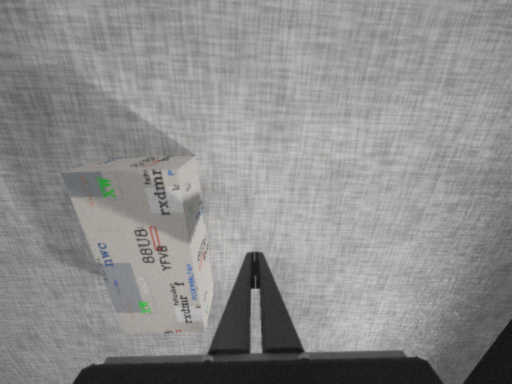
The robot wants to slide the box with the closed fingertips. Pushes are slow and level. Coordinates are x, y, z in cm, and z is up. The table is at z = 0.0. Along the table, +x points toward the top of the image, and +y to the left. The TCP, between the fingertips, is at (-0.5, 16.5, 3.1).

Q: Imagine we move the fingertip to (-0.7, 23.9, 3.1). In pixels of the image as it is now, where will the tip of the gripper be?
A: (150, 258)

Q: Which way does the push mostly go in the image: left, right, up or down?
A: left

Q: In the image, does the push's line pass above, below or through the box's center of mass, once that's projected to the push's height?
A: Through it

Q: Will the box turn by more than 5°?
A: No.
